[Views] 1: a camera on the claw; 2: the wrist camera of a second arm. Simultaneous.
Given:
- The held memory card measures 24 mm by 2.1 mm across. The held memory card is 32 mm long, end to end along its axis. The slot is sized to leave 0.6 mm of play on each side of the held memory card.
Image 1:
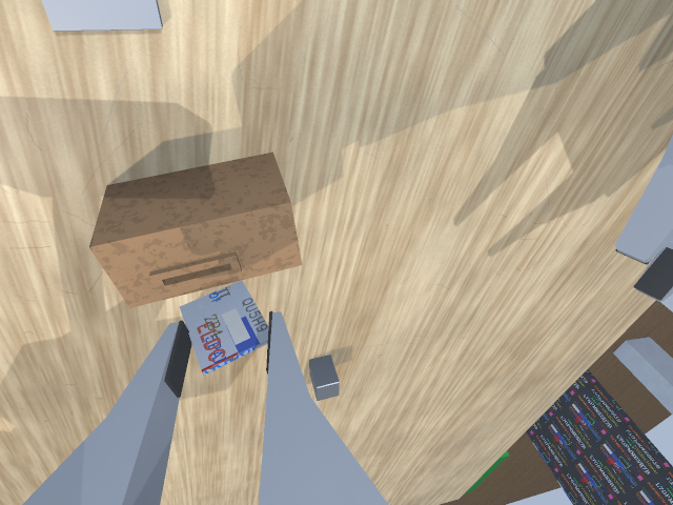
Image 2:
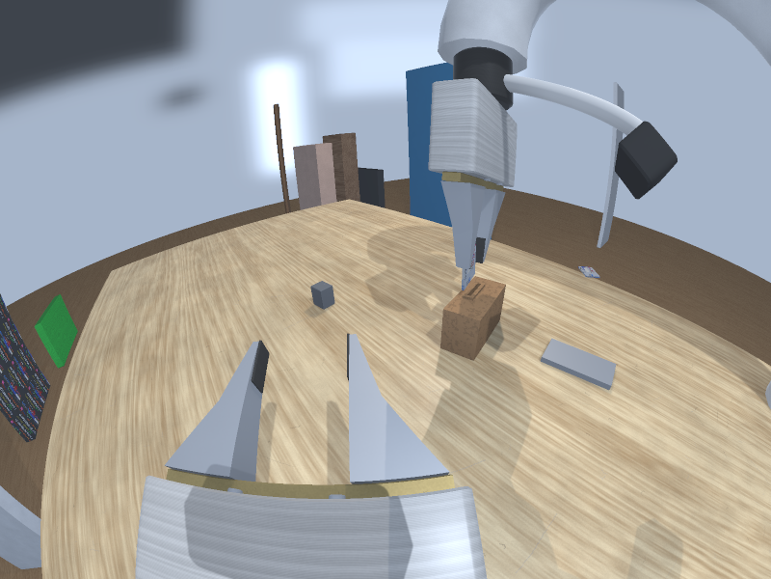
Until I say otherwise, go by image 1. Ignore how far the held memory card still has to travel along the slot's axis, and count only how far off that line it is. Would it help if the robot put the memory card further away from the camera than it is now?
No

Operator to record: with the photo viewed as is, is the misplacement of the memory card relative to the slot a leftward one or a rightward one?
Rightward

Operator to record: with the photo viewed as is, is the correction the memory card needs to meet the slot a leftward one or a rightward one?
Leftward

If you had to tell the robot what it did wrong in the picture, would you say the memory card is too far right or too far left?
I'd say it's too far right.

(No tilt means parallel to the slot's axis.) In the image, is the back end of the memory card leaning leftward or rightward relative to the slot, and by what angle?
Rightward, 13°

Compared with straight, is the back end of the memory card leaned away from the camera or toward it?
Toward the camera

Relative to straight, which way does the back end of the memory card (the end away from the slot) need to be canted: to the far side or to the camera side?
Far side
